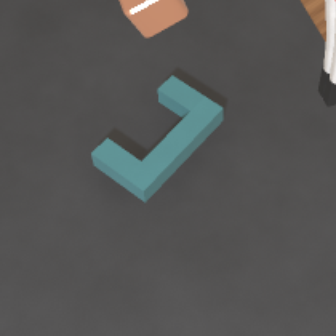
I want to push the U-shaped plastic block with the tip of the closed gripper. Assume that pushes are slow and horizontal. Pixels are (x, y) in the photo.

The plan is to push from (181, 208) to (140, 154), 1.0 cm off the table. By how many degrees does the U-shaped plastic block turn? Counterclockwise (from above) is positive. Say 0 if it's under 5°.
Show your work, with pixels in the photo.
In the photo, it goes mostly up.
The center of mass is at (165, 140).
The push's line passes left of the center of mass.
Pushing up, left of the center of mass, turns it clockwise.
Answer: -29
